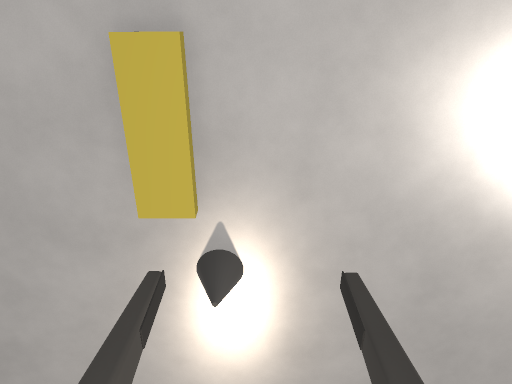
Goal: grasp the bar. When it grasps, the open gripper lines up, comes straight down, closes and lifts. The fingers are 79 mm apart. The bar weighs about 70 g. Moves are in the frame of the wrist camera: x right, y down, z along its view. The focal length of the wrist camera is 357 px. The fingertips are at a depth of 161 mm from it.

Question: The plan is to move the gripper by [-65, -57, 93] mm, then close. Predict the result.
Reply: The fingers miss it, and close on air.

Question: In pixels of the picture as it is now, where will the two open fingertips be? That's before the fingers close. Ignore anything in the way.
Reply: [106, 166] and [217, 167]

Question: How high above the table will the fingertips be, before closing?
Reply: 19 mm
